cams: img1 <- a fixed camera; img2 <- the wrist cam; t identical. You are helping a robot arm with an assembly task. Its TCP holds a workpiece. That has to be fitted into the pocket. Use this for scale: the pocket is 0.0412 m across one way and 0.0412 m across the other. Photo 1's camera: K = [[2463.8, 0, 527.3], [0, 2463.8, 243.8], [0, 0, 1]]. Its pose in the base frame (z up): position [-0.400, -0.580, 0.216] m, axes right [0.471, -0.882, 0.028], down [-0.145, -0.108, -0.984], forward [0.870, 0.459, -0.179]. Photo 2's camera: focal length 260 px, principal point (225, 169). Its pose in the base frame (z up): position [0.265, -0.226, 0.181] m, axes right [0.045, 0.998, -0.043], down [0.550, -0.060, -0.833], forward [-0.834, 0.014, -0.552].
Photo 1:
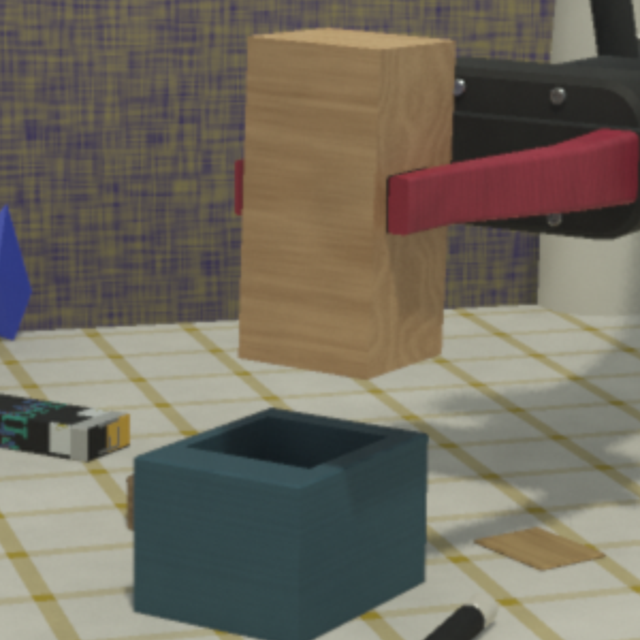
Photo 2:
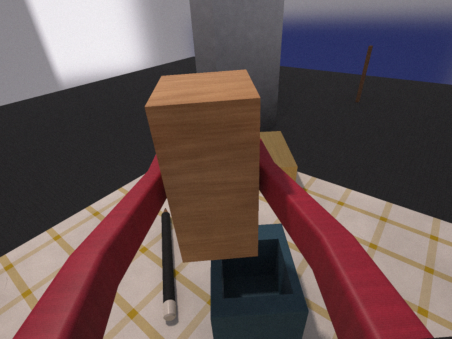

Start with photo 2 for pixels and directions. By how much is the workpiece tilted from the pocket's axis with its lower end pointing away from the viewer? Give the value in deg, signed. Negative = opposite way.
1
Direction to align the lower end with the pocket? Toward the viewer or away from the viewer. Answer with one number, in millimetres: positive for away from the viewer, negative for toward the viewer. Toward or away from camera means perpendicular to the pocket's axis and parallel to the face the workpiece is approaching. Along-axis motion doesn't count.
-3.9
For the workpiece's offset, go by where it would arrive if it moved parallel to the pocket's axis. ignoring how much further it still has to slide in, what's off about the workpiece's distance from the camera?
it's too far
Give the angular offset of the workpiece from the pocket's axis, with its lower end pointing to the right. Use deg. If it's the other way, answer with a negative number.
1
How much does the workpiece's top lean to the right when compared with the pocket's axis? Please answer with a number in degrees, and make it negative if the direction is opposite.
-1
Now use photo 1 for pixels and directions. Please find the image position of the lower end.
(341, 356)
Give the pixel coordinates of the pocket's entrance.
(287, 441)
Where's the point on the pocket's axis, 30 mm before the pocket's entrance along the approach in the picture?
(289, 336)
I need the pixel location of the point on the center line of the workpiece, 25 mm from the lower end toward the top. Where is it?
(344, 266)
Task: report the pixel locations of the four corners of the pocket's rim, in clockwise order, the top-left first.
(184, 446), (268, 416), (389, 436), (309, 469)
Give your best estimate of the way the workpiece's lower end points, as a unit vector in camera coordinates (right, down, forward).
[-0.05, 0.98, 0.17]
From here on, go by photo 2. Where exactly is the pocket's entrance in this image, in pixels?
(253, 265)
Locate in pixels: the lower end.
(219, 230)
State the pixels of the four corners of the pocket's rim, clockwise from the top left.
(220, 242), (278, 238), (293, 293), (222, 298)
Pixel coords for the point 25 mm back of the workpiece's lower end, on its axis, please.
(215, 199)
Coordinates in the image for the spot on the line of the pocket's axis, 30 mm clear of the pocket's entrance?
(254, 232)
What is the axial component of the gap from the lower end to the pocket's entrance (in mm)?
28.1
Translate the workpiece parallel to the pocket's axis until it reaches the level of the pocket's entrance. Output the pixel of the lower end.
(221, 260)
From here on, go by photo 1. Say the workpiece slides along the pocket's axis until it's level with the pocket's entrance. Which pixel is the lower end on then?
(339, 456)
